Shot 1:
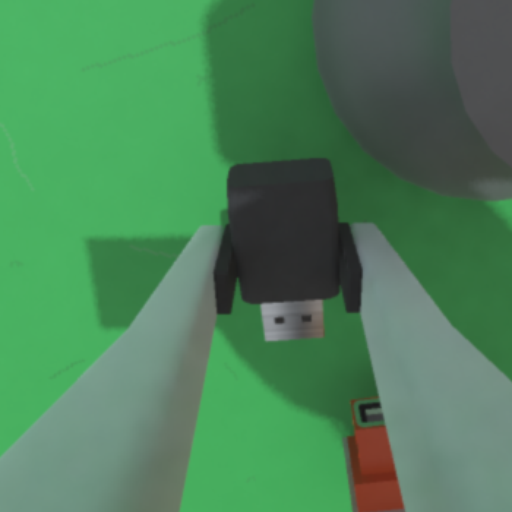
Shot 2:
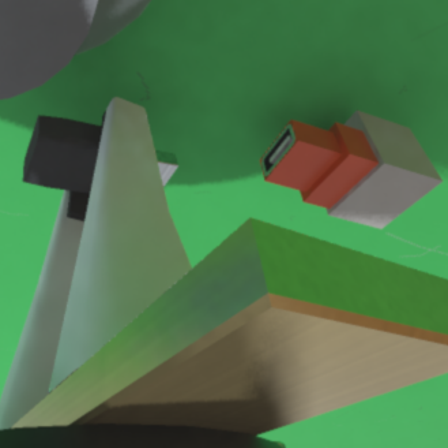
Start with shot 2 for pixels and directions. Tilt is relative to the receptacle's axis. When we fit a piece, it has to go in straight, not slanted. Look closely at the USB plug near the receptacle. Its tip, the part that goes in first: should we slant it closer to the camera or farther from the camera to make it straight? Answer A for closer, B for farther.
A
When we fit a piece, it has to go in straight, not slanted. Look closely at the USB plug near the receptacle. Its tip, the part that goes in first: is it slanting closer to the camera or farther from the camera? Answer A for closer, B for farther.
B
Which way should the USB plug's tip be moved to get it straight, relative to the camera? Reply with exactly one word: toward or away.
toward
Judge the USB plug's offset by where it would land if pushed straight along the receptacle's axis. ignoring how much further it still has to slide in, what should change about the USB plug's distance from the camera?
make it closer
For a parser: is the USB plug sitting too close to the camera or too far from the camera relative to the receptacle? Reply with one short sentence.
It is too far from the camera.
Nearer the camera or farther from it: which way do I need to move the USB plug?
Nearer the camera.
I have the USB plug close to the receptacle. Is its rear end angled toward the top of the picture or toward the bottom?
Bottom
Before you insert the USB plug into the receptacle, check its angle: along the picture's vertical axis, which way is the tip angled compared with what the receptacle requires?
Up
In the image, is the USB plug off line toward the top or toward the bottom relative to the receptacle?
Toward the bottom
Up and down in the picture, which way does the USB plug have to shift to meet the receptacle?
Up
